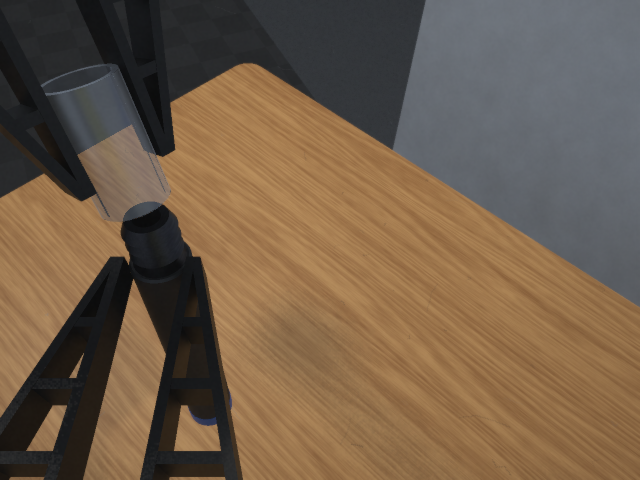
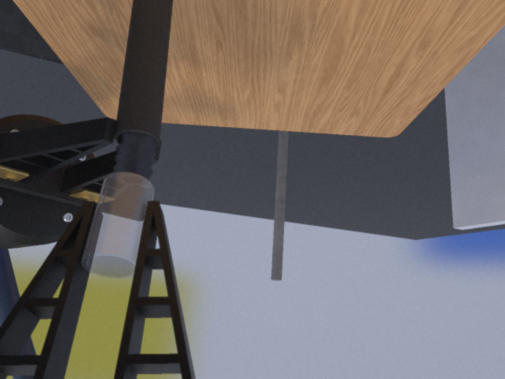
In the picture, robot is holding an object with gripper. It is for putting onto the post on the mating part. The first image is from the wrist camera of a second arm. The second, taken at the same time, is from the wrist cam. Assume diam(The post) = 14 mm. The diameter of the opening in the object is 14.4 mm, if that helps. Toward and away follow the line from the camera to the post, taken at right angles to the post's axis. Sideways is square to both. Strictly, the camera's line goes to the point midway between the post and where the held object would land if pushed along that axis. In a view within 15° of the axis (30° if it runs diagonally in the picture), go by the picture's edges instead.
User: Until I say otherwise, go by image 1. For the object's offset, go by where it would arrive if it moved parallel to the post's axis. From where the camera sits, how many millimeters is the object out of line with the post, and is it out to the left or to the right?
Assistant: 1 mm, to the left

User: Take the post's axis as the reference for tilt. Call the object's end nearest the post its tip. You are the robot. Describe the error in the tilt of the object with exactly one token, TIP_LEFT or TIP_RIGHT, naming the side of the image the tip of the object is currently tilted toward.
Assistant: TIP_RIGHT

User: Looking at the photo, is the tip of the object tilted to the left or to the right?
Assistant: To the right.

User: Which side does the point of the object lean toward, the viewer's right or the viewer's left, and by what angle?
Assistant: The viewer's right, 5.6°

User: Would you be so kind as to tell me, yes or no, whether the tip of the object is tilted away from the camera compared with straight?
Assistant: No

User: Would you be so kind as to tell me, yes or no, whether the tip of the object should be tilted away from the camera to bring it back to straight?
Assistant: Yes

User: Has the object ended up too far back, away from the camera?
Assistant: Yes
